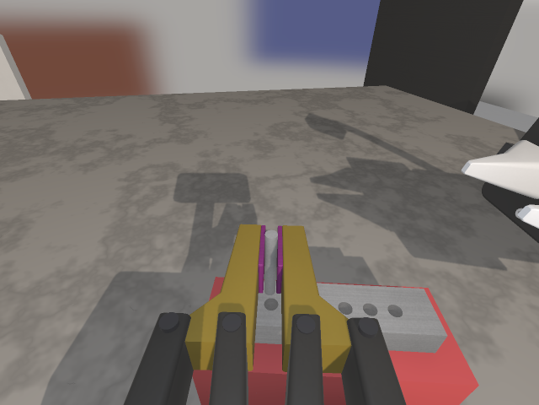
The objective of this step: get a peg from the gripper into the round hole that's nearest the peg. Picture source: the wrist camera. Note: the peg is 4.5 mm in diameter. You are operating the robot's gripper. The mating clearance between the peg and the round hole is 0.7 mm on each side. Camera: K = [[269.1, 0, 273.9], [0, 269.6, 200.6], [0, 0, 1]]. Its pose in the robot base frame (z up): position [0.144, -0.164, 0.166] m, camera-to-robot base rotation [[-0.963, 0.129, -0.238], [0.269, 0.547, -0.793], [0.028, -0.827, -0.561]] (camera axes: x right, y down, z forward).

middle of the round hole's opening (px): (271, 304)
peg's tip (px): (269, 290)
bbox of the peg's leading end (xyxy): [264, 286, 275, 295]
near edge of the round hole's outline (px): (270, 310)
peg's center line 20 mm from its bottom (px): (270, 256)
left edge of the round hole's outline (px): (264, 304)
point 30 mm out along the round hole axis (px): (272, 251)
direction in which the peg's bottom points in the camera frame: [-0.03, 0.83, 0.56]
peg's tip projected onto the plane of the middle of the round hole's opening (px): (269, 297)
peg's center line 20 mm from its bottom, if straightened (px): (270, 256)
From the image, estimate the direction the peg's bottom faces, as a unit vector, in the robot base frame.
[0.00, 0.00, -1.00]
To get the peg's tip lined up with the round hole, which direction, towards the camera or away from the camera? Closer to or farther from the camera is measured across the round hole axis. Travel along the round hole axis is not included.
towards
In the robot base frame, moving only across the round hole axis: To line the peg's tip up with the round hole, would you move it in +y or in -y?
+y
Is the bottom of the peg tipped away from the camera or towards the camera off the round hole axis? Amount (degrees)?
0°
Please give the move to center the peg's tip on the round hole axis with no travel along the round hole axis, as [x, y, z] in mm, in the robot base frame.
[0.3, 3.4, 0.0]
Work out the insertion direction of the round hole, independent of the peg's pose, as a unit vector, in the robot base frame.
[0.00, 0.00, -1.00]
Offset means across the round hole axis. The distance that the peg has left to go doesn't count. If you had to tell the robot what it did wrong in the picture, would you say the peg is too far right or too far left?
I'd say it's too far left.
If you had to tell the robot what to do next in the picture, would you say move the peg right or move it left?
I'd say move it right.
